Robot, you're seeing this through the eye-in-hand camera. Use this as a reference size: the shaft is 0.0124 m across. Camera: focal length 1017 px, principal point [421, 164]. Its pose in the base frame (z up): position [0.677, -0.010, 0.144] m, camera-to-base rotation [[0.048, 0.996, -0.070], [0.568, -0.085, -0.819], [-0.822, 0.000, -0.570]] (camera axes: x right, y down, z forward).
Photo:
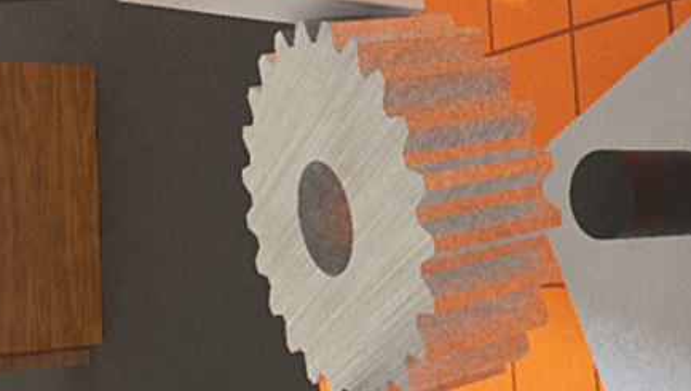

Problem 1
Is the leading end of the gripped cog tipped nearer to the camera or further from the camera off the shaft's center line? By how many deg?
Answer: 2° nearer
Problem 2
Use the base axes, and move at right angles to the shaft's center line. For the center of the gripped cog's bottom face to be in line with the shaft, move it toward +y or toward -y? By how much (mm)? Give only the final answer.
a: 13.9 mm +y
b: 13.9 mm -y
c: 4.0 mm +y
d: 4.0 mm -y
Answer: c
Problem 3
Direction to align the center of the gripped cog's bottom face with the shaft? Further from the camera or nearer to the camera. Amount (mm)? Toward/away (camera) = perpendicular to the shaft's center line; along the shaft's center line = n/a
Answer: 4.0 mm nearer
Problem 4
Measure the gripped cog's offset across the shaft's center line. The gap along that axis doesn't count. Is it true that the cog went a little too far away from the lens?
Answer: Yes
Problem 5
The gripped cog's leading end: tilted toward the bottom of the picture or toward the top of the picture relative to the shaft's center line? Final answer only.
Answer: up
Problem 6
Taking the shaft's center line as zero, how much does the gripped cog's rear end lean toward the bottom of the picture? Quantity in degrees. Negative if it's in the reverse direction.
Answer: 8
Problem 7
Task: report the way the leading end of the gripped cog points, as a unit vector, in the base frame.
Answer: [-0.14, 0.05, -0.99]
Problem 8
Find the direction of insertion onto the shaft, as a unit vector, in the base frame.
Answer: [0.00, 0.00, -1.00]
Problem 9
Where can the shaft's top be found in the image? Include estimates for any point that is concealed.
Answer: [600, 194]
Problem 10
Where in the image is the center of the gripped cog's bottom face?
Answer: [439, 196]
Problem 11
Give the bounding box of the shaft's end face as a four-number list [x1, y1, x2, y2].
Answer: [569, 149, 633, 240]
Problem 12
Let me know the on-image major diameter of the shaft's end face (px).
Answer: 91
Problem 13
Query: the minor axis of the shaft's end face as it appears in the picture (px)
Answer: 64
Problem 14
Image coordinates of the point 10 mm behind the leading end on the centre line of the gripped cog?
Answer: [371, 209]
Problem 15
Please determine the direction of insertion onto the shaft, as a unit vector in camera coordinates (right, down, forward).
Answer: [0.82, 0.00, 0.57]
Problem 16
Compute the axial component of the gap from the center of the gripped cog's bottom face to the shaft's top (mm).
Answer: 24.1
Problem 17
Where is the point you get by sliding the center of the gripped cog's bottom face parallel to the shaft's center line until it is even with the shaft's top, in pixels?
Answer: [579, 193]
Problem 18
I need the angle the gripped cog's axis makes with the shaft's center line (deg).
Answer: 8
